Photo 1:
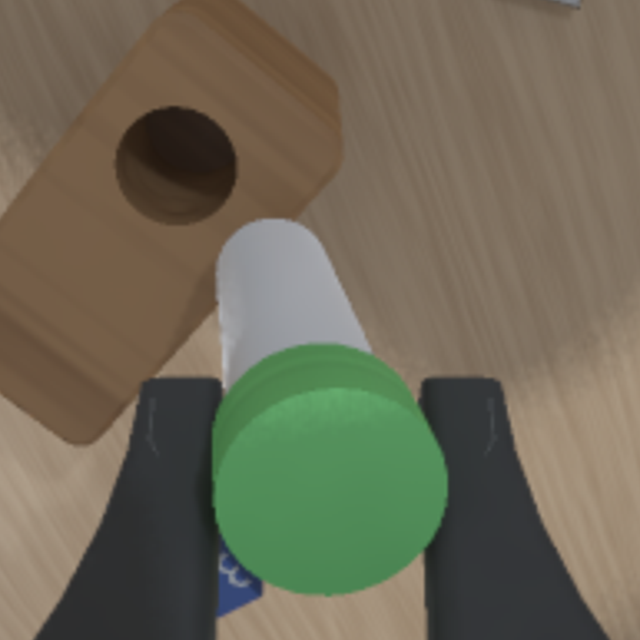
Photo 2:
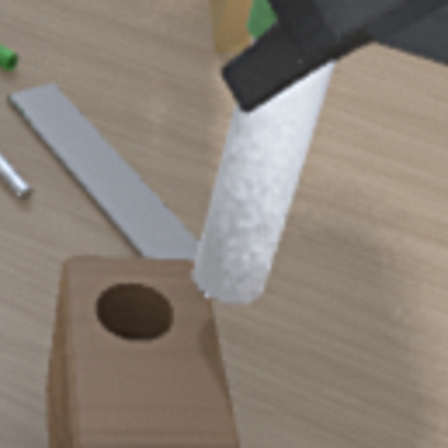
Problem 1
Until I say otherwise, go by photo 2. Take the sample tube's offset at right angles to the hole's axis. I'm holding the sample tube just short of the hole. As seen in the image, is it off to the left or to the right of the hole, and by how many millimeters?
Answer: To the right, 16 mm

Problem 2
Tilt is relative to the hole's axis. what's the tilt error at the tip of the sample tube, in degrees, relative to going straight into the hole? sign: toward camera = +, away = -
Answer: +8°

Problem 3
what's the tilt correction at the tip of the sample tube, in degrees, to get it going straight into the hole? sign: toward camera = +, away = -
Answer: -8°

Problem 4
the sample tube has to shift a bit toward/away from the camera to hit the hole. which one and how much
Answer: toward, 5 mm

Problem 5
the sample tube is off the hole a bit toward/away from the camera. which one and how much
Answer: away, 5 mm
